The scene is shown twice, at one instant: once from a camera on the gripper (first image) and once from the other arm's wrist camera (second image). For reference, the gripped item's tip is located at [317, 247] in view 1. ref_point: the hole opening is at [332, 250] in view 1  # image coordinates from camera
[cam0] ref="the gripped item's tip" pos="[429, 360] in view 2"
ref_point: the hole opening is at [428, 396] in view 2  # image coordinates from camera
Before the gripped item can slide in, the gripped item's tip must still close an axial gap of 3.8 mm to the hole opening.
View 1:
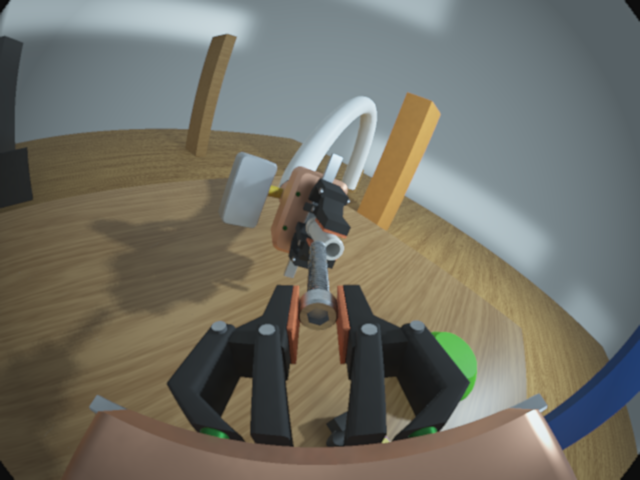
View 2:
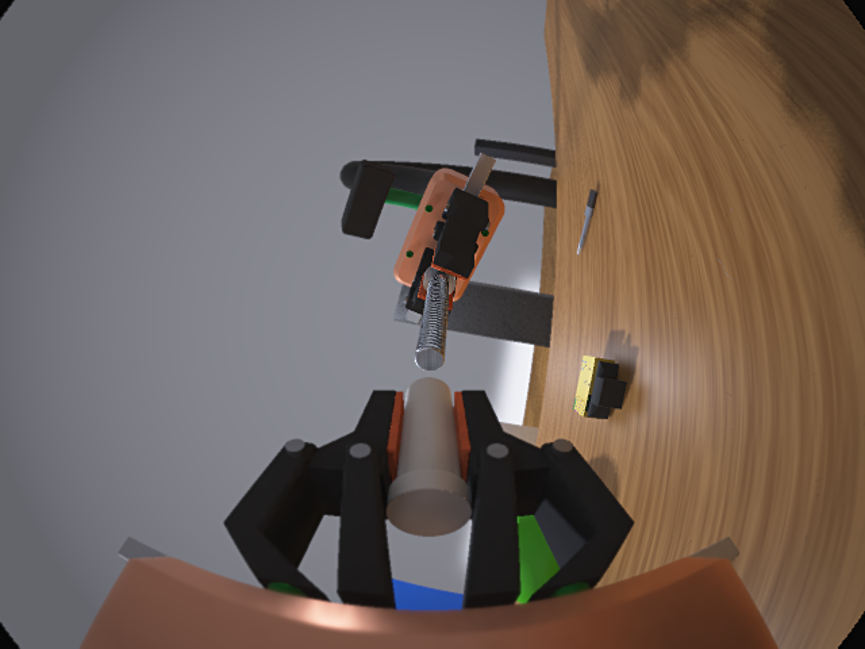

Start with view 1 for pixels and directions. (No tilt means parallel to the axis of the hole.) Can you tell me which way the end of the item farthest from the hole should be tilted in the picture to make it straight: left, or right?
Right
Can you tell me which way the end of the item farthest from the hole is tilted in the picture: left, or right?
Left
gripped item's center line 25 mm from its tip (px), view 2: [434, 319]
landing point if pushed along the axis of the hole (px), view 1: [316, 245]
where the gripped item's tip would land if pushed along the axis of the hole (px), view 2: [429, 365]
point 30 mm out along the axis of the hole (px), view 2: [428, 356]
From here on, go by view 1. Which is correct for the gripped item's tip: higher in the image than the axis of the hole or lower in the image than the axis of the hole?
higher
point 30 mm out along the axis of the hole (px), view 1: [348, 272]
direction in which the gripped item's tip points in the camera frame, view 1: [0.00, -0.35, 0.94]
